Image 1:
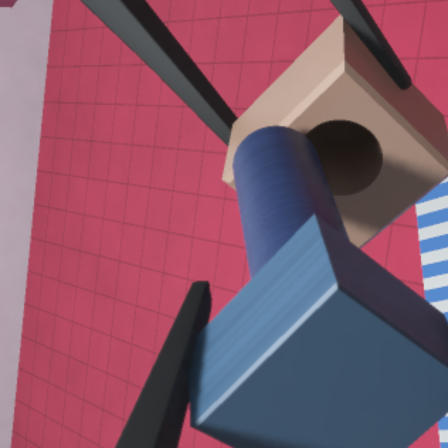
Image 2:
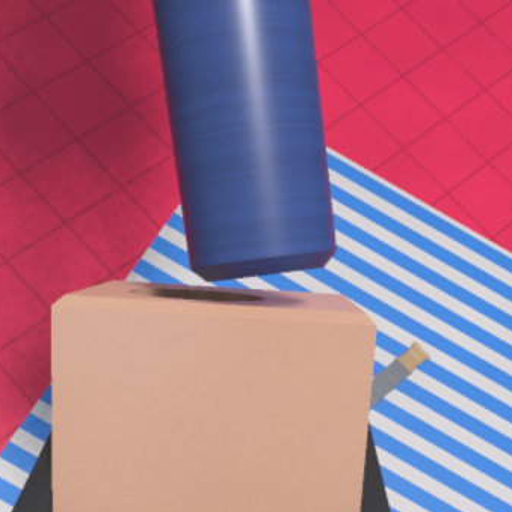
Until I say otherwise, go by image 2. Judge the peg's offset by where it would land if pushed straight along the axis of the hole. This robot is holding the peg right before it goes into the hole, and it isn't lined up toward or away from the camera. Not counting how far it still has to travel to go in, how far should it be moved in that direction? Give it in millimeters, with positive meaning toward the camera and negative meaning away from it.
-12 mm
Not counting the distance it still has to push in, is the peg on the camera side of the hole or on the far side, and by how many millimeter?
On the camera side, 12 mm.
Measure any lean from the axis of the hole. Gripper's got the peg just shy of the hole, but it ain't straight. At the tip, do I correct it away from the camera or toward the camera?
Away
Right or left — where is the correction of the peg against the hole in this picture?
Left
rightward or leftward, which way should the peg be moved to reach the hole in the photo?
leftward
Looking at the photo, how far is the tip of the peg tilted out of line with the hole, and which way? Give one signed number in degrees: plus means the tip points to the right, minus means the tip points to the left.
10°
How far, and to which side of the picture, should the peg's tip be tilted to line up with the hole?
10° to the left
